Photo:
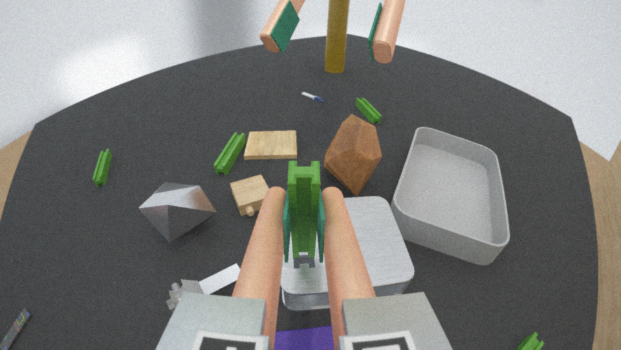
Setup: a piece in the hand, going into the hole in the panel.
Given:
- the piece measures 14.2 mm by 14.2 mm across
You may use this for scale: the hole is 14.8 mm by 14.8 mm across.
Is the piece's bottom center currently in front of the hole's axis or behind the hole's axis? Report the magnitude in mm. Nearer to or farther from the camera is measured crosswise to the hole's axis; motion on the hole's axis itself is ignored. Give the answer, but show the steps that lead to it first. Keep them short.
Bottom at (303, 248), hole at (303, 259)
Gap along the axis ≈ 9.6 mm
Pushed straight in, it lands at (303, 256)
Its miss has a component of 2.6 px away from the viewer
Scale that way ≈ 1.19 px/mm
Offset = 2.6 / 1.19 = 2.2 mm
Final answer: behind, 2.2 mm
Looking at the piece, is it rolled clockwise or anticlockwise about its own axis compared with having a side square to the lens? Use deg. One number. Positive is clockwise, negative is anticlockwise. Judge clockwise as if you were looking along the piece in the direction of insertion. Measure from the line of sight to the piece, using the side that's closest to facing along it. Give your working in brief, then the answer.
Across its bottom, its midline runs from (294, 248) to (312, 248)
Square to the camera, that would run from (294, 248) to (312, 248)
So it's rolled about 0°
Final answer: 0
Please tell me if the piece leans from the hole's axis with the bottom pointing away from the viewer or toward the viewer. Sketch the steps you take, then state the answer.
If it were straight, the piece would be seen about 35° from end-on
It's seen about 27° from end-on
Its rear end leans 35 - 27 = 8° toward the viewer, so its bottom points away from the viewer
Final answer: away
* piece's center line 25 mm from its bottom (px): (303, 229)
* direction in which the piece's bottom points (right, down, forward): [-0.02, 0.68, 0.73]
